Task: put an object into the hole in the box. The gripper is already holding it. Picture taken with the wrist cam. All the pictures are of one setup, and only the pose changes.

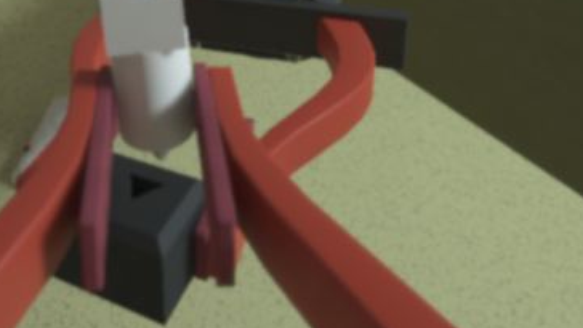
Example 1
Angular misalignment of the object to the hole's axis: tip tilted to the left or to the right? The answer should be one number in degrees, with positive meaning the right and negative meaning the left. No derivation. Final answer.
4
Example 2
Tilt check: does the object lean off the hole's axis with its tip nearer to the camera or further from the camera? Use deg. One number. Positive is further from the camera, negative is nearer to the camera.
-2
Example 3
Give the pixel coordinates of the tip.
(160,151)

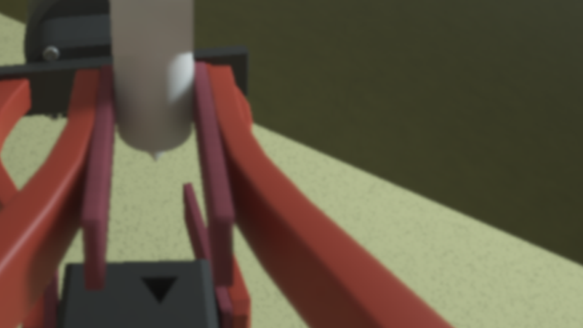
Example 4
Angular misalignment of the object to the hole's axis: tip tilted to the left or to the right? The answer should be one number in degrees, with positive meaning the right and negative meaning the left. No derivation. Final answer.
0
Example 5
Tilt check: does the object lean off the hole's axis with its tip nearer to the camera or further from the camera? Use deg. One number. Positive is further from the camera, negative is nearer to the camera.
0
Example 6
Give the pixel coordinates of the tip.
(155,150)

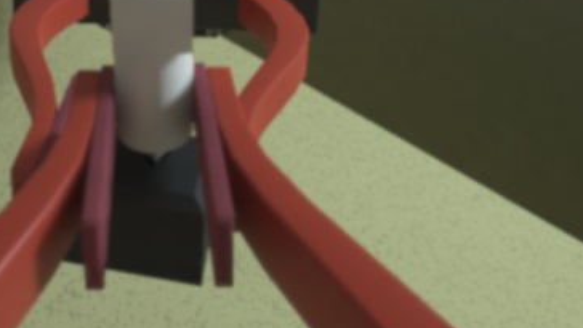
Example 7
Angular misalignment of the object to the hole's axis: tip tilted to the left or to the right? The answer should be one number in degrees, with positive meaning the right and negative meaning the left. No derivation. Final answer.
2
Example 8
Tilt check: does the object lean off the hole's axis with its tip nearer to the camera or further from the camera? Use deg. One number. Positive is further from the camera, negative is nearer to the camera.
0
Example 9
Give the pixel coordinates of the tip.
(155,150)

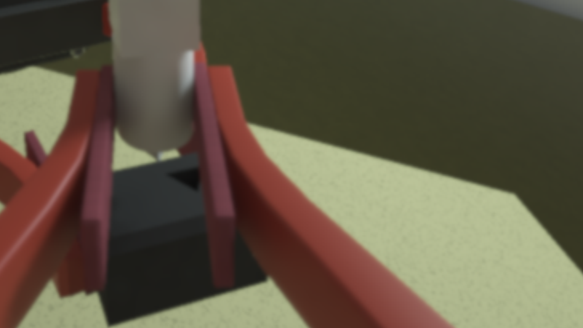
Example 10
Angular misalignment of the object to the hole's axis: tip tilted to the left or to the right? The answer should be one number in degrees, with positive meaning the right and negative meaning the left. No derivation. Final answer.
0
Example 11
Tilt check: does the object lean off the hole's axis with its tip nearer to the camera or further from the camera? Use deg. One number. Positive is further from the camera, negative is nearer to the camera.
0
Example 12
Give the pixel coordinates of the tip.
(155,150)

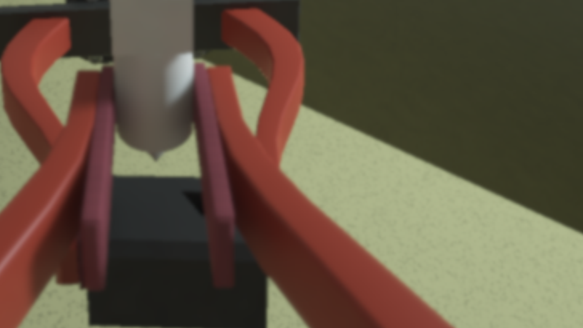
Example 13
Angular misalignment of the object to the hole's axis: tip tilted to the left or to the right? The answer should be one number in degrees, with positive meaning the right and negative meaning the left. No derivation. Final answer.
0
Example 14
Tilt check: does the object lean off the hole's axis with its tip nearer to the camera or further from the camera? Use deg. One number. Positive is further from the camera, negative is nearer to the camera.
0
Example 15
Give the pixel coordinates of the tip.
(155,150)

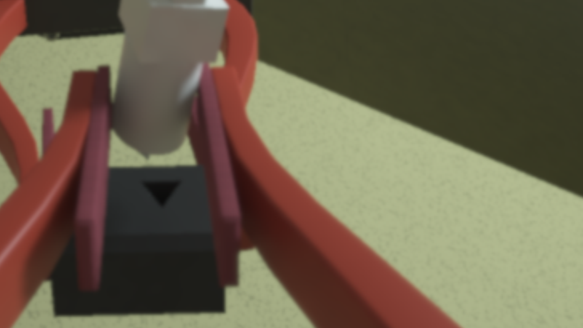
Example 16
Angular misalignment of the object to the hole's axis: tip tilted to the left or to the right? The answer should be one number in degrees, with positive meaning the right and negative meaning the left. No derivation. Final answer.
-11
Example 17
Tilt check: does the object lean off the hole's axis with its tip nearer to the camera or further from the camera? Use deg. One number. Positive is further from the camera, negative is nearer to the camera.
0
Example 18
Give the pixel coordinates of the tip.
(143,147)

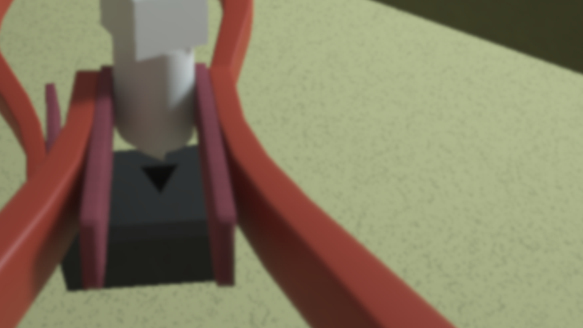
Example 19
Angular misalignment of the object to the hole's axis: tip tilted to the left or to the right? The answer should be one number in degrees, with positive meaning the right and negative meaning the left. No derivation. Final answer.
-5
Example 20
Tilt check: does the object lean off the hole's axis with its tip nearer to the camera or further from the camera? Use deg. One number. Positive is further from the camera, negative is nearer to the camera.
-14
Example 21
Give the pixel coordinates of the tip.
(155,150)

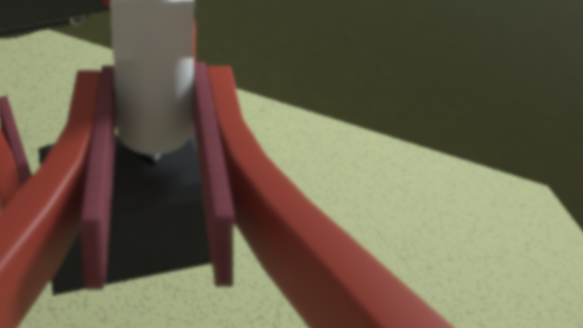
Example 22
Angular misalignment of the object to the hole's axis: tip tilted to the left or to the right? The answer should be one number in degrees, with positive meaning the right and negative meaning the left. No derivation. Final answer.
0
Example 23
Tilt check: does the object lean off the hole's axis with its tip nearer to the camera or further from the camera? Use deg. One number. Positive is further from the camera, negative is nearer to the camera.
0
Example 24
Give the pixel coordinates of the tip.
(155,149)
